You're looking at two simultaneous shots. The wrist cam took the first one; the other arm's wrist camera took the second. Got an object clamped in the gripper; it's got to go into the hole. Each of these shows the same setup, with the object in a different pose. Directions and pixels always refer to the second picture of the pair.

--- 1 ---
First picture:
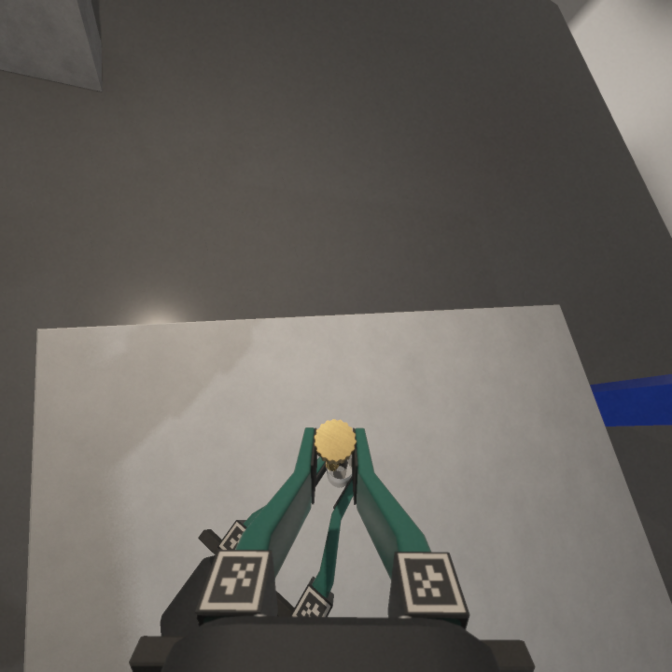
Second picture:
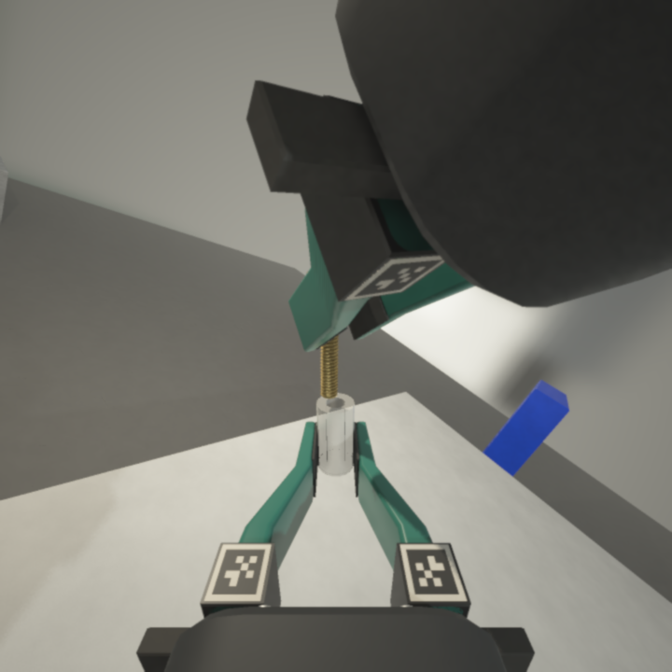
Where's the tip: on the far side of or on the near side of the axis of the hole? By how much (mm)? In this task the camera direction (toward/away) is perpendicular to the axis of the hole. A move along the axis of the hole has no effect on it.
4.7 mm to the near side
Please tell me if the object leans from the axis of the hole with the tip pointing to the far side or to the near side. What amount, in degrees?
1 deg to the near side

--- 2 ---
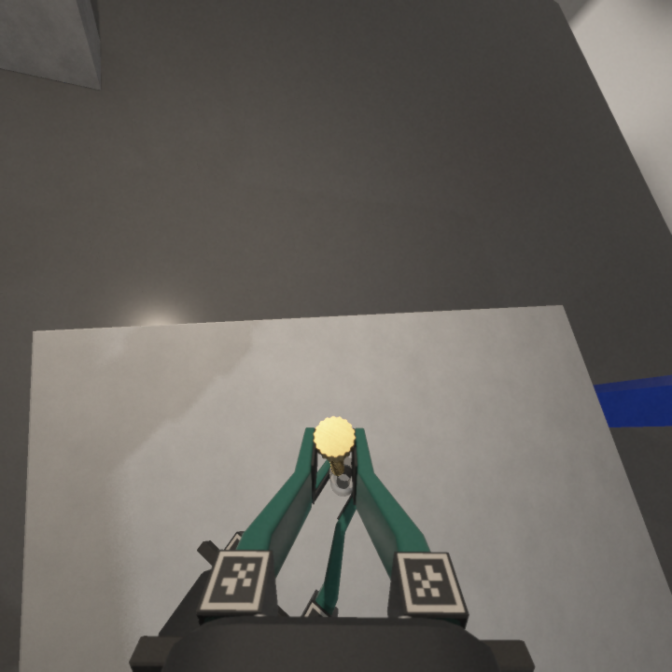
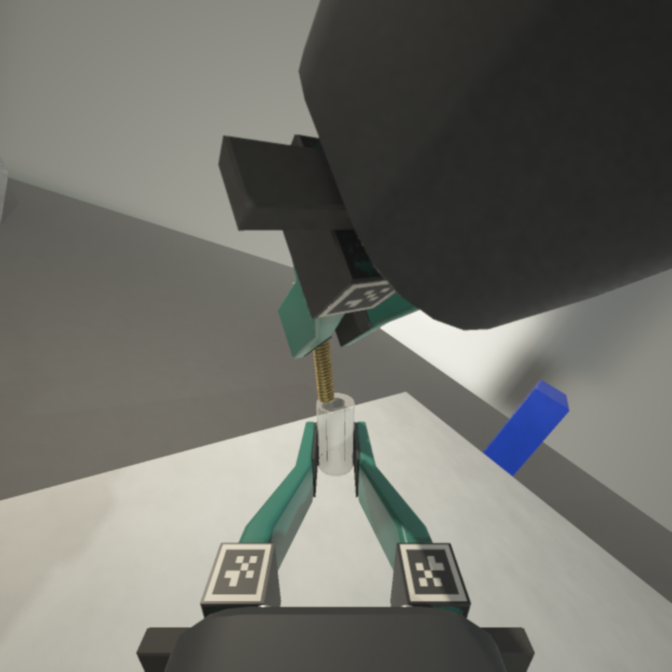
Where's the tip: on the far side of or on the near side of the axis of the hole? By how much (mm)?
1.3 mm to the near side
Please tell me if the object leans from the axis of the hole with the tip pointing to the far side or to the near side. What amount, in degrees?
2 deg to the near side

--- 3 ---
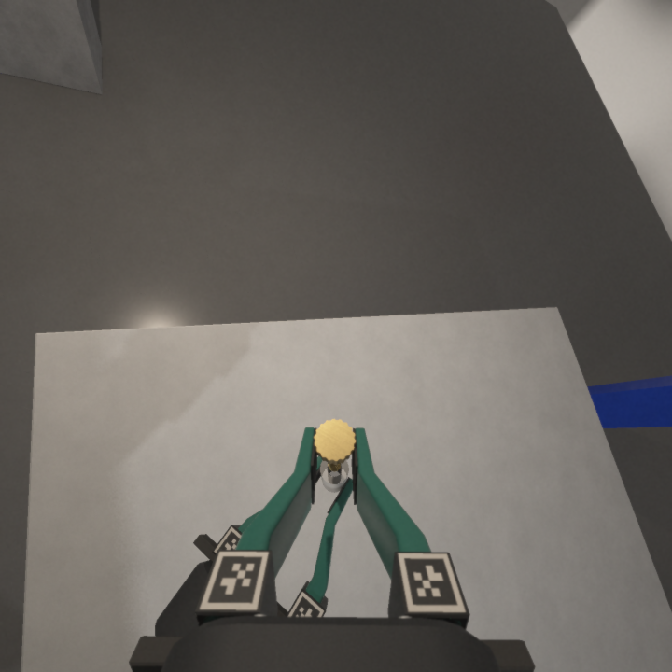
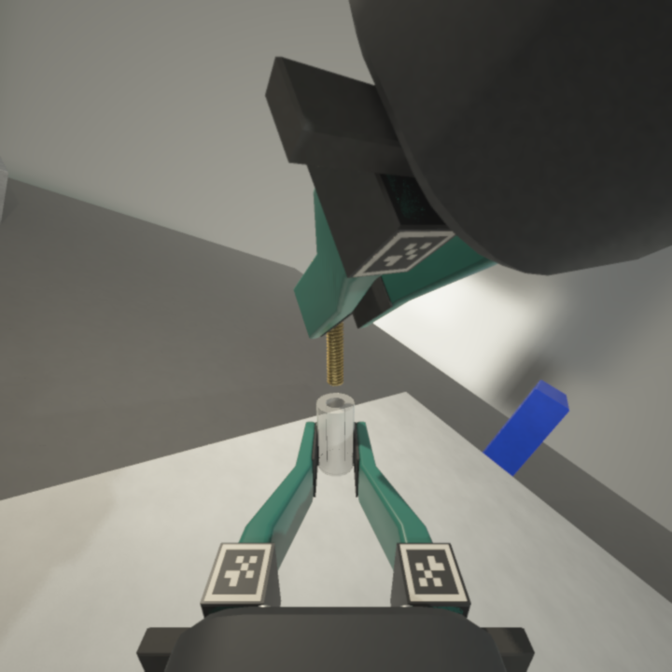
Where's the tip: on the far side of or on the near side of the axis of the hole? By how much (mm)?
0.0 mm
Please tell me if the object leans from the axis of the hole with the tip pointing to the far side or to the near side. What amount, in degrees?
0 deg

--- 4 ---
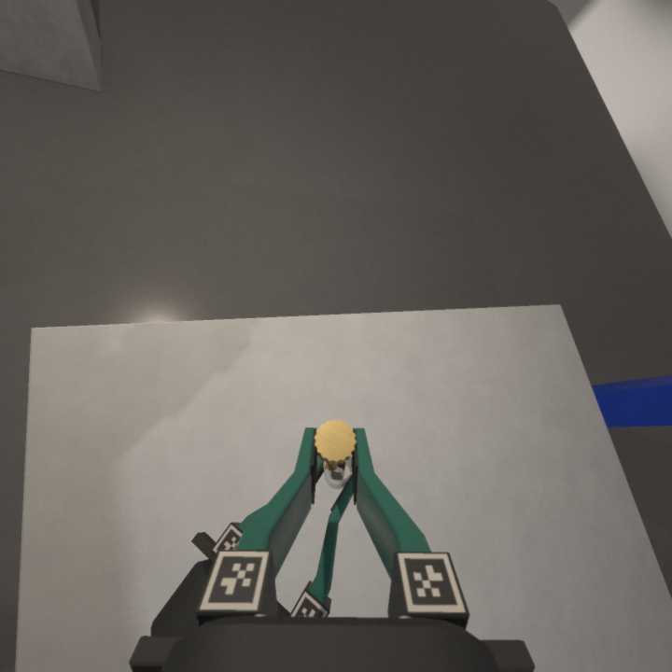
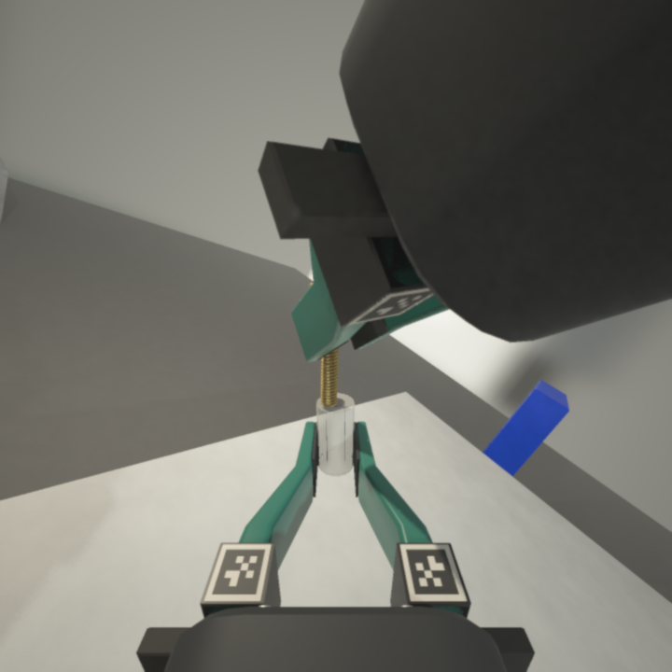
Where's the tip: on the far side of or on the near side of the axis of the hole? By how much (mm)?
2.7 mm to the near side
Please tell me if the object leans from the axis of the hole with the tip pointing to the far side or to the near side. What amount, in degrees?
1 deg to the near side
